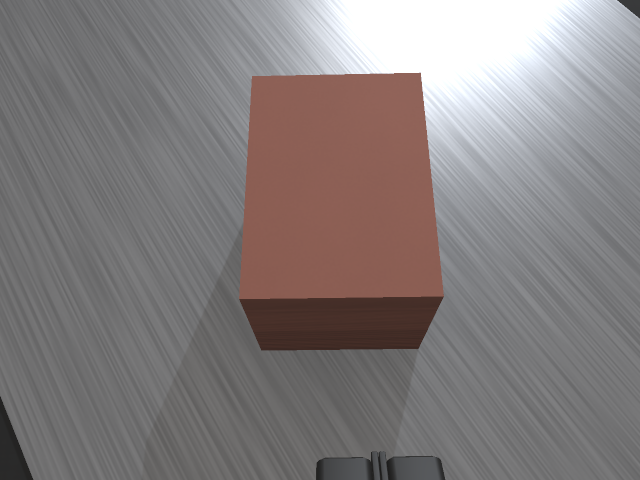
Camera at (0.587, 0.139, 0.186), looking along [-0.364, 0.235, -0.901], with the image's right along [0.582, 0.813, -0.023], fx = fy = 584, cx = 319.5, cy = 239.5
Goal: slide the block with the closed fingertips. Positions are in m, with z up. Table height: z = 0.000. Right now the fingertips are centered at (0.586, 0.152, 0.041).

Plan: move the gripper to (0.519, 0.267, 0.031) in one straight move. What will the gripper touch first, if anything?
The block

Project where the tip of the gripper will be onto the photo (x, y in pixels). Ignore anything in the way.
(523, 88)

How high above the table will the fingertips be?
0.031 m

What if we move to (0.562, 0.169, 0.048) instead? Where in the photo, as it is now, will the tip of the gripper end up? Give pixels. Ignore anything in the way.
(374, 344)

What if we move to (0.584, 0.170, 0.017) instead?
(420, 435)

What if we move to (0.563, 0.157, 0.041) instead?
(339, 384)
